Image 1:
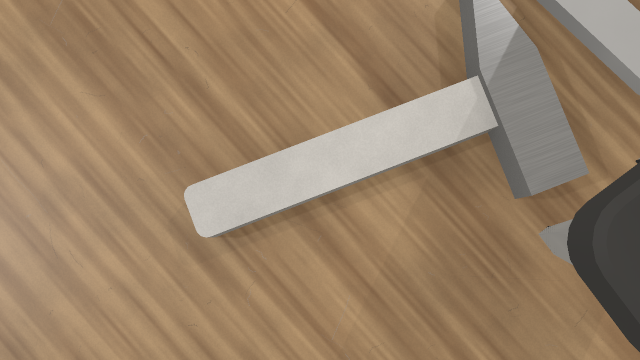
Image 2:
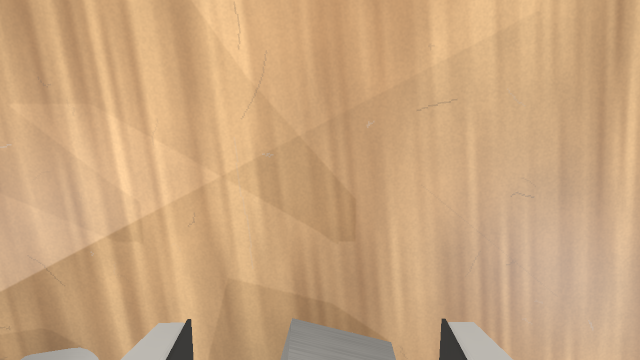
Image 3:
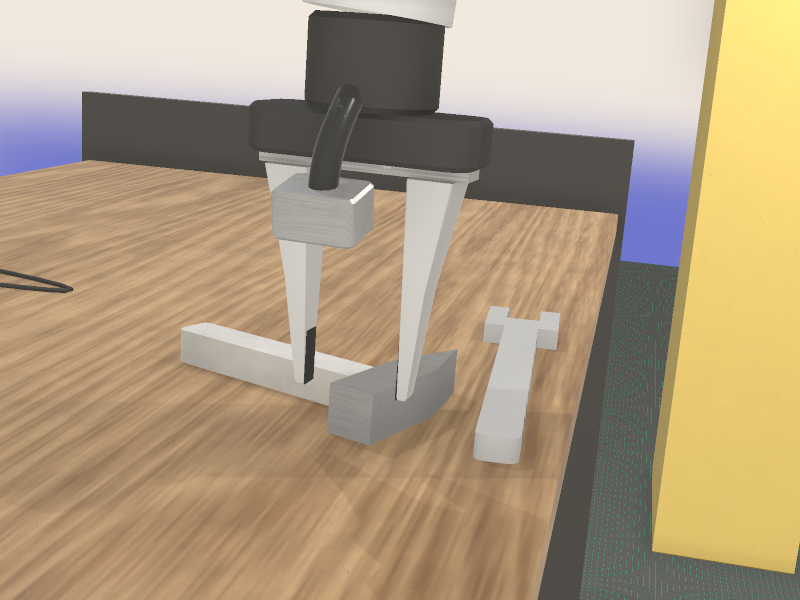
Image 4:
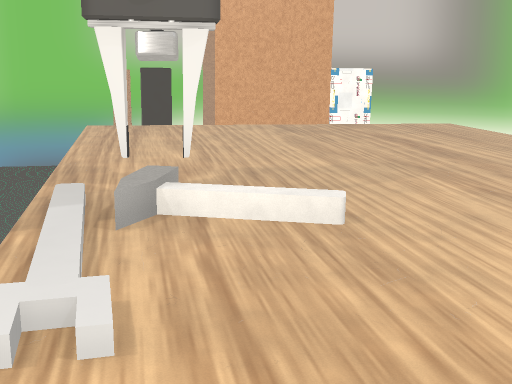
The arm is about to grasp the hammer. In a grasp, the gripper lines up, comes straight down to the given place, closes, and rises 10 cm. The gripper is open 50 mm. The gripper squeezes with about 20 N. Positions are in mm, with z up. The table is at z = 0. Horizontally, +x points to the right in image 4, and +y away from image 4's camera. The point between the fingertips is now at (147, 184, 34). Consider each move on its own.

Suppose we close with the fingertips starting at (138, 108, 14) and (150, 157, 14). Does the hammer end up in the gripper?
No

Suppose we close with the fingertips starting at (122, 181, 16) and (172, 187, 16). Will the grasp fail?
Yes.
